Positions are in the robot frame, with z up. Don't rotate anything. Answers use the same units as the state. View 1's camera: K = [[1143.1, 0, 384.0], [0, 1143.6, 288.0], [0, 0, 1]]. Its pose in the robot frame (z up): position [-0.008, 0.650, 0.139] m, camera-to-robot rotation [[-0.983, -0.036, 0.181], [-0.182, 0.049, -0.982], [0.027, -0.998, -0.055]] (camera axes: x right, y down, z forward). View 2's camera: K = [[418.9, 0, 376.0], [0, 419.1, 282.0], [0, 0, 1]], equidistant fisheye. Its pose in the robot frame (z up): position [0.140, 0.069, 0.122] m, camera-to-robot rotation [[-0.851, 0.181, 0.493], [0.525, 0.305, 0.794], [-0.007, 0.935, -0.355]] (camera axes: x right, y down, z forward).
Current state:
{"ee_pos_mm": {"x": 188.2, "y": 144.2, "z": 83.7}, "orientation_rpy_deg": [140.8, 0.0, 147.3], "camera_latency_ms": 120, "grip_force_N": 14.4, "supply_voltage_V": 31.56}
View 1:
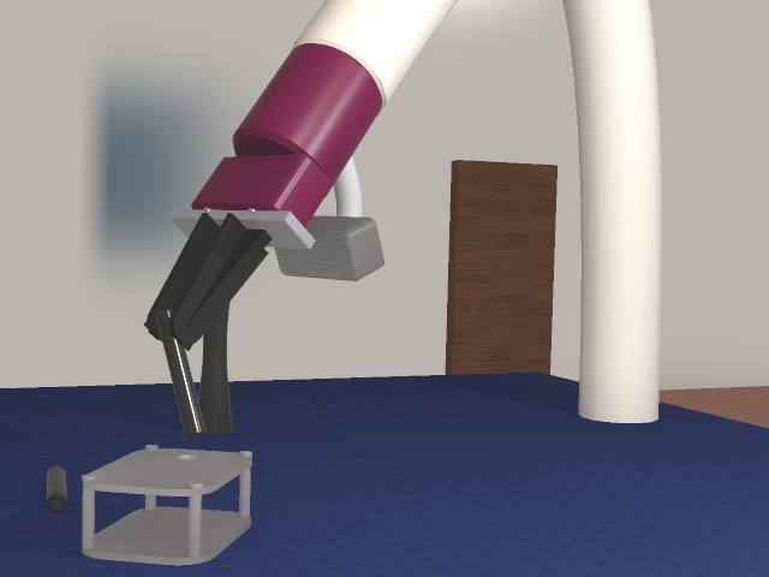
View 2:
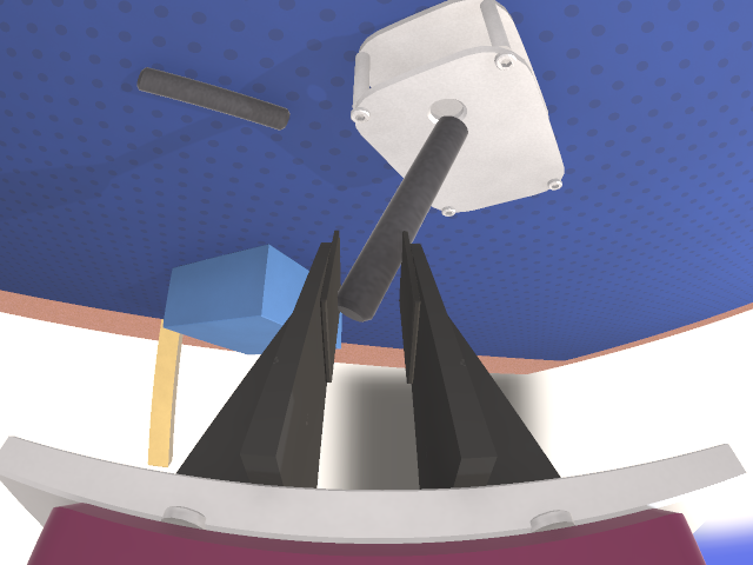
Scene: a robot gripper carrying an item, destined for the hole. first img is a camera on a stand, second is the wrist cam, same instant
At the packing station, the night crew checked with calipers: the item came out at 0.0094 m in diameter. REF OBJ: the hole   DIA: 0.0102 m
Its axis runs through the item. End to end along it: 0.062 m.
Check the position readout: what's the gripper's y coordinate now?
144.2
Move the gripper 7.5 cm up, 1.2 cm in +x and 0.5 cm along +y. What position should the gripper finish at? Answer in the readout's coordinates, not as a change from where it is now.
{"x": 200.2, "y": 149.2, "z": 158.7}
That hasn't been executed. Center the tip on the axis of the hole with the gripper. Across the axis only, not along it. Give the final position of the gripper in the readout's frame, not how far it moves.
{"x": 190.8, "y": 147.1, "z": 83.7}
